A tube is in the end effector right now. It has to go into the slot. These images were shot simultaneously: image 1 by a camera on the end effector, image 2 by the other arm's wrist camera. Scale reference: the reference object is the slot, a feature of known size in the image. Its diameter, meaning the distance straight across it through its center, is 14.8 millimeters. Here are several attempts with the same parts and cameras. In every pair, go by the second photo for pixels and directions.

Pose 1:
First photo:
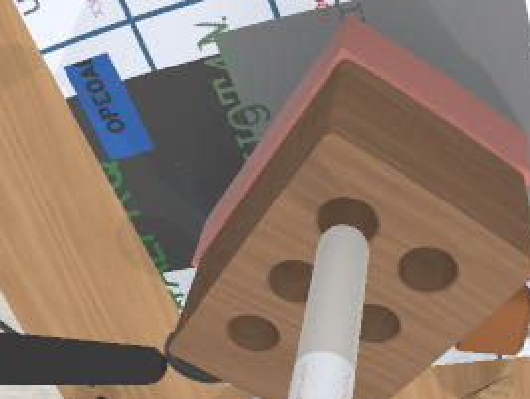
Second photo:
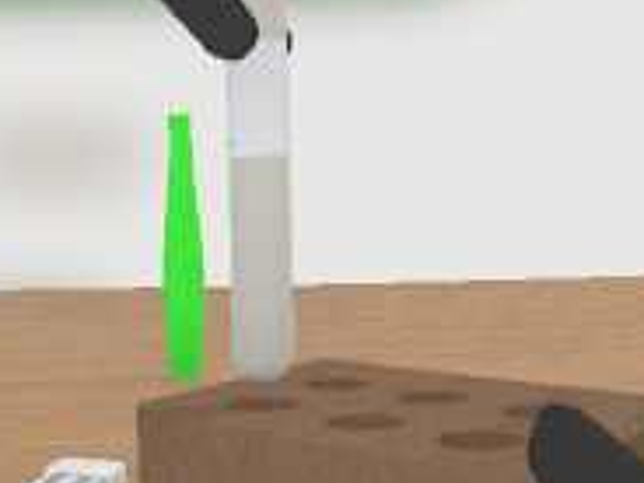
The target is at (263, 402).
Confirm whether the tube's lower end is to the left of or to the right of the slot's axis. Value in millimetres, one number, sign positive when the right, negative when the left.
0.0
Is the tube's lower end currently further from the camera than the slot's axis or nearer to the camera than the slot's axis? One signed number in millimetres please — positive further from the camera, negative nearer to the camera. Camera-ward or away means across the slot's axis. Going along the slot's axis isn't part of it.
0.0
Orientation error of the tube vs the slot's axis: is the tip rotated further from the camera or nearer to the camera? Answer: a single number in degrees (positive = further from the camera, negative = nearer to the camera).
0
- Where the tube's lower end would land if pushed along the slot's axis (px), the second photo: (263, 402)

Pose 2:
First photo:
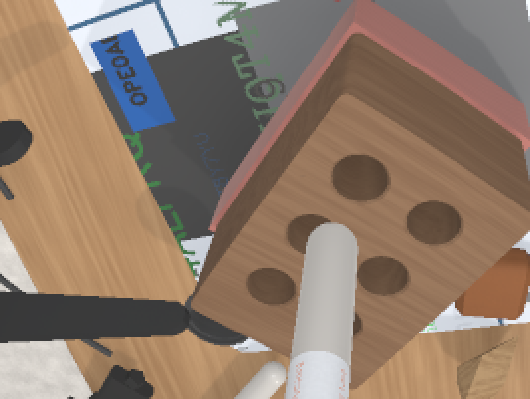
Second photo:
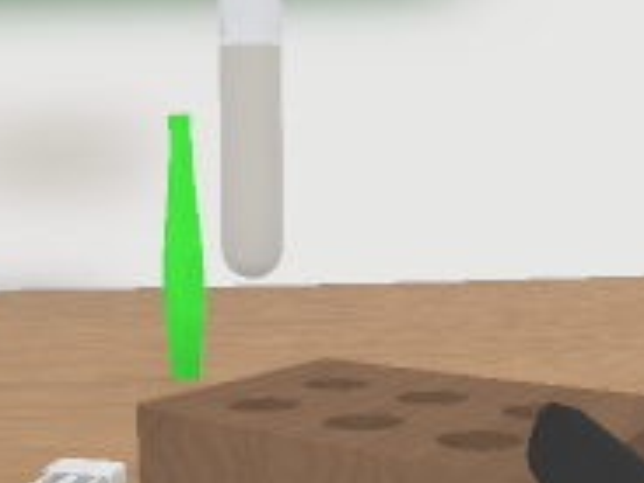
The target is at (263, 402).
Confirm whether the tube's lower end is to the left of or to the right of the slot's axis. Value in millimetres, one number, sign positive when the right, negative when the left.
-1.8
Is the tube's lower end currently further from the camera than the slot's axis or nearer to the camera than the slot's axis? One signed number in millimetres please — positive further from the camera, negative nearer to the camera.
-4.2
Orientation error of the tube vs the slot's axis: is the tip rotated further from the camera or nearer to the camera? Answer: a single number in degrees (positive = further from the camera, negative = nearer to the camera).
-2
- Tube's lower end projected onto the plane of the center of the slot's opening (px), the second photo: (254, 407)

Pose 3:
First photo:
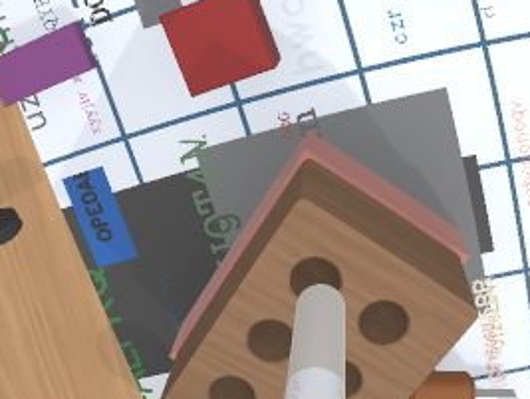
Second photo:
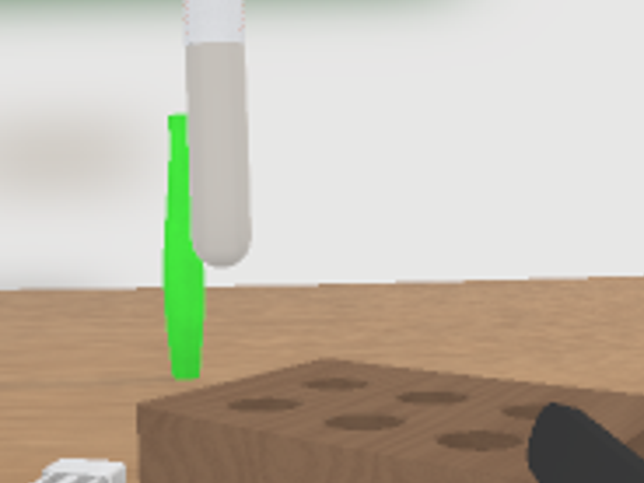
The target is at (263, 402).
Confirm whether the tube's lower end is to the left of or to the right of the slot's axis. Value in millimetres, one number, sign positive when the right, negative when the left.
-7.7
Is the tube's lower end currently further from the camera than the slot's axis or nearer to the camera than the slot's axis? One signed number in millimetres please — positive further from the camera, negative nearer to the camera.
+3.7
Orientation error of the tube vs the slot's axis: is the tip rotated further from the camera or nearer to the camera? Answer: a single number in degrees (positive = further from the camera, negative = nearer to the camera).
0
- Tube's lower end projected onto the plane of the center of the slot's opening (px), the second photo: (225, 399)

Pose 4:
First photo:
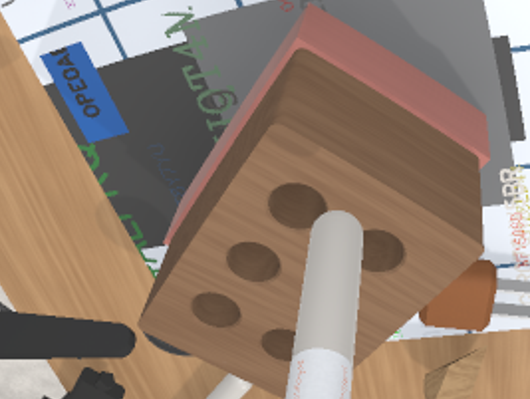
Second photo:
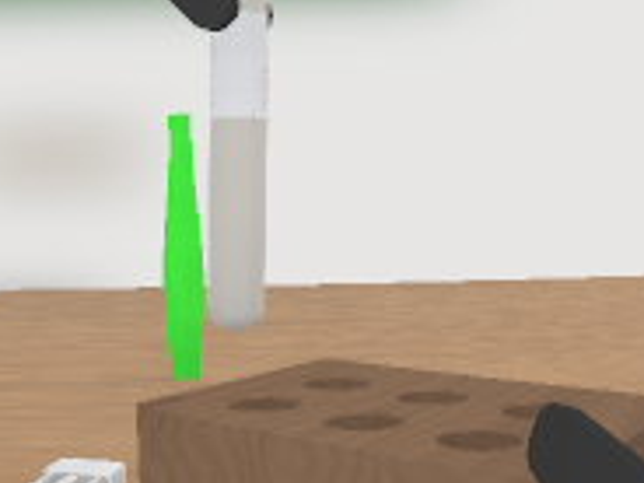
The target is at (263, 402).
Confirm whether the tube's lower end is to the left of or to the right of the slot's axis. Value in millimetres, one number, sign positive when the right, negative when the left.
-5.5
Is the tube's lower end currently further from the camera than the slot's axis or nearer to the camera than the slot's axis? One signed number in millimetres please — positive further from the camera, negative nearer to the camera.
+13.1
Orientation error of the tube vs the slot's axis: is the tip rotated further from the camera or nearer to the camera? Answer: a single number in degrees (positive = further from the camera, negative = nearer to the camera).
-2
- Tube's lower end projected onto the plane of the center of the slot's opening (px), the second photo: (236, 389)

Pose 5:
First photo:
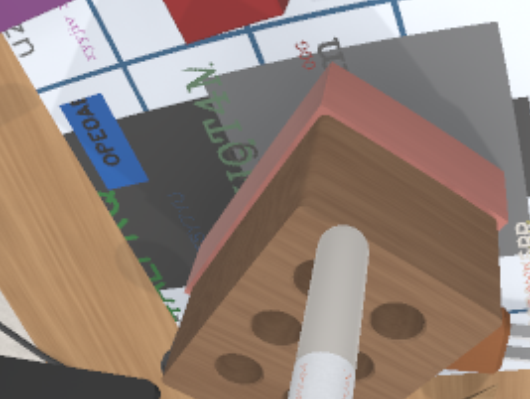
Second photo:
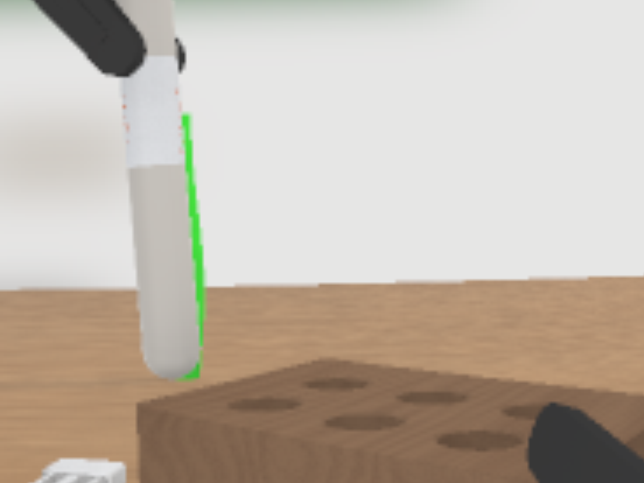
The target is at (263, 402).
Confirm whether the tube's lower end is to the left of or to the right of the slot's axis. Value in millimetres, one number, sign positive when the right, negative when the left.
-18.0
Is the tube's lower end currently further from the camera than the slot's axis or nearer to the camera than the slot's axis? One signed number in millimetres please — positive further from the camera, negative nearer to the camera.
+10.0
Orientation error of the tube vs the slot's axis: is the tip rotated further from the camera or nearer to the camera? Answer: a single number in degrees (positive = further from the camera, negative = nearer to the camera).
-2
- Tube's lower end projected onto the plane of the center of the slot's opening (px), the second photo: (174, 393)

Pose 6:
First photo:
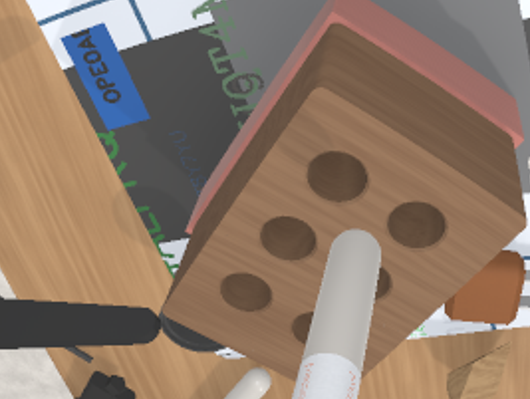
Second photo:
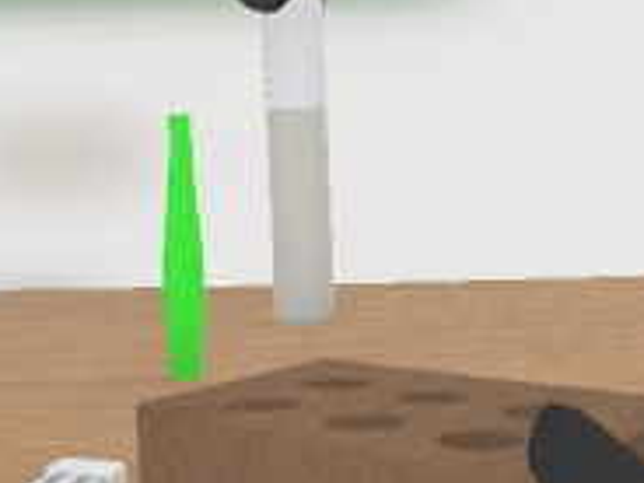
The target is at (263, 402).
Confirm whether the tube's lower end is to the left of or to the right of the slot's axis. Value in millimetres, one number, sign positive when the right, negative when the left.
+8.4
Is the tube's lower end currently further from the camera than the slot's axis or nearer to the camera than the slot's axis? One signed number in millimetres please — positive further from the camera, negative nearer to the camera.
+5.6
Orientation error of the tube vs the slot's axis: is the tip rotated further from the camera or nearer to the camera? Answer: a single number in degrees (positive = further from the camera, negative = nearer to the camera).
+3
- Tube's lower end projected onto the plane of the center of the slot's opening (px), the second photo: (305, 395)
